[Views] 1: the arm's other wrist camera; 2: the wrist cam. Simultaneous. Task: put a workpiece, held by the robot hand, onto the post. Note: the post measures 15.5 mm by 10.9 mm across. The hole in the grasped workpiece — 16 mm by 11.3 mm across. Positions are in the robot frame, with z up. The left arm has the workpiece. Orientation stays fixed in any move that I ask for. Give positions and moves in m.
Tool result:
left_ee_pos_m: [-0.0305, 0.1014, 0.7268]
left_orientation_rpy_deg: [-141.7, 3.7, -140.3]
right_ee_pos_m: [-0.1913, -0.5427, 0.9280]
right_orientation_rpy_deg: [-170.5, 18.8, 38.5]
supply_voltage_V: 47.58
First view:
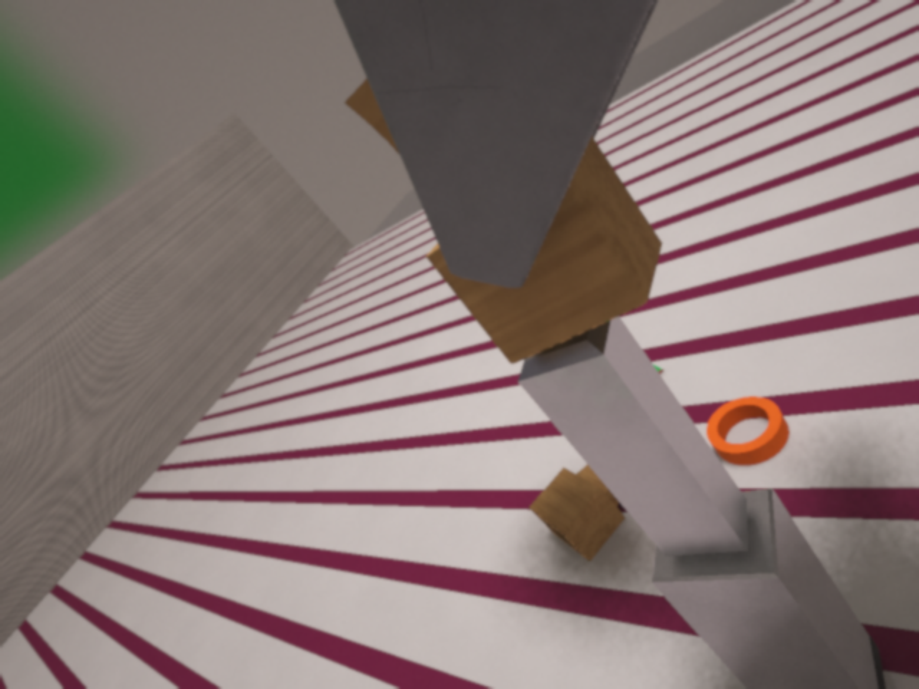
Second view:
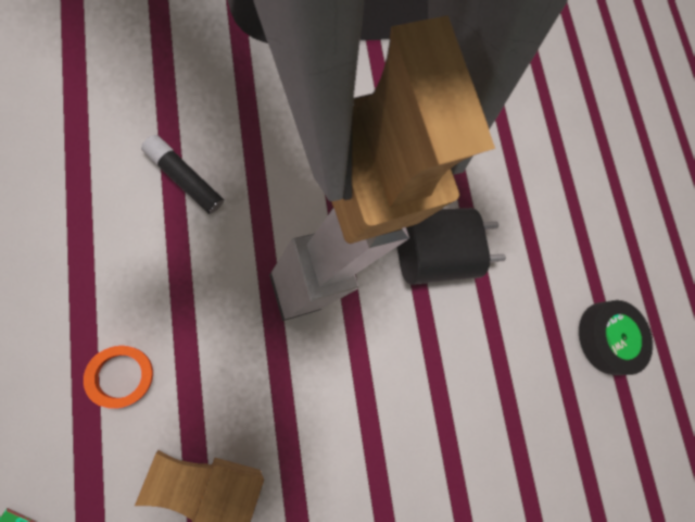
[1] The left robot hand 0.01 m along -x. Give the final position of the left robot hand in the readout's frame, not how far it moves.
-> [-0.0405, 0.1014, 0.7268]
